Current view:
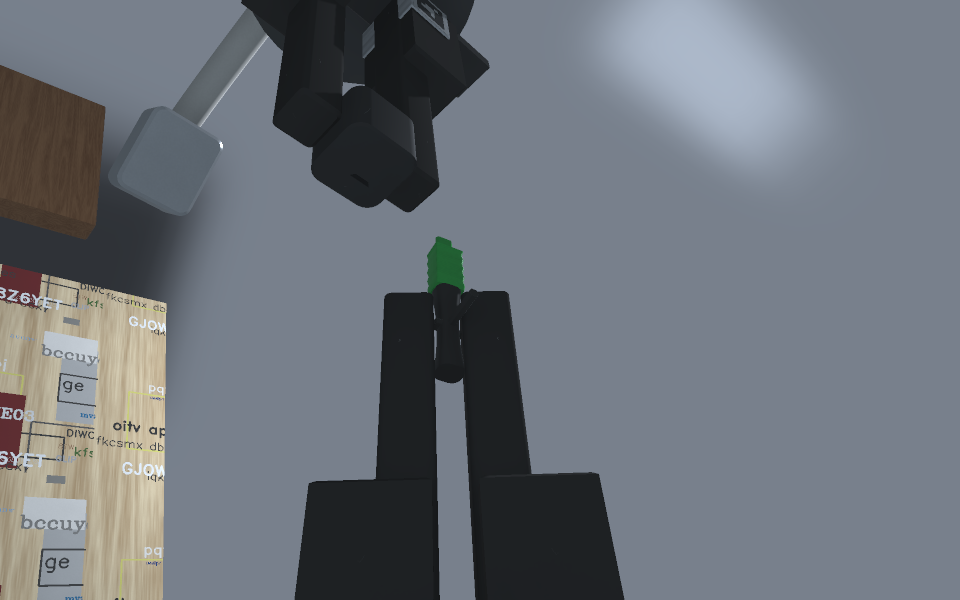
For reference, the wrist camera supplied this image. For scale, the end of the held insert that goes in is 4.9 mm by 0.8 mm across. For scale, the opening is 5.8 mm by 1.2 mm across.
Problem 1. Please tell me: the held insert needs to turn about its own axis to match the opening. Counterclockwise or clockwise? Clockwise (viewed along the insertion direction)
clockwise
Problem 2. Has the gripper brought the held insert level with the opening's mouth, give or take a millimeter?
yes
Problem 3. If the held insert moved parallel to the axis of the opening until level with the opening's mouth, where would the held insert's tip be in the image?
[444, 238]
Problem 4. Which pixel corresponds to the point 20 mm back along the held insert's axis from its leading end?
[446, 292]
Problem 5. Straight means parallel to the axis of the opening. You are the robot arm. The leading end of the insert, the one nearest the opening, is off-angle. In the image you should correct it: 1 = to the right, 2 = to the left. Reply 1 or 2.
2
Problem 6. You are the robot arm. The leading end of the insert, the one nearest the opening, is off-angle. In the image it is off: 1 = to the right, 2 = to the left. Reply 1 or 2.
1
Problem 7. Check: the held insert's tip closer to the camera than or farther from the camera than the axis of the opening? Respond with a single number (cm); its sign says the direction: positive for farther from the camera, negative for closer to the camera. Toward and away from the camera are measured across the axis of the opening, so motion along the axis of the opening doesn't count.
2.0
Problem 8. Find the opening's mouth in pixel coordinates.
[360, 179]
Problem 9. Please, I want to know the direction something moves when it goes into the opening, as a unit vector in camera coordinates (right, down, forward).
[-0.10, -0.74, 0.67]
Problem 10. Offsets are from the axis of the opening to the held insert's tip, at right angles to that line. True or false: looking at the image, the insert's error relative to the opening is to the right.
True
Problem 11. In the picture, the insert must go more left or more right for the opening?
More left
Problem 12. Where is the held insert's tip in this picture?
[444, 239]
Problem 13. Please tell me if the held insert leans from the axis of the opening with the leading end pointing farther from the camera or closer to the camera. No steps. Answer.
farther
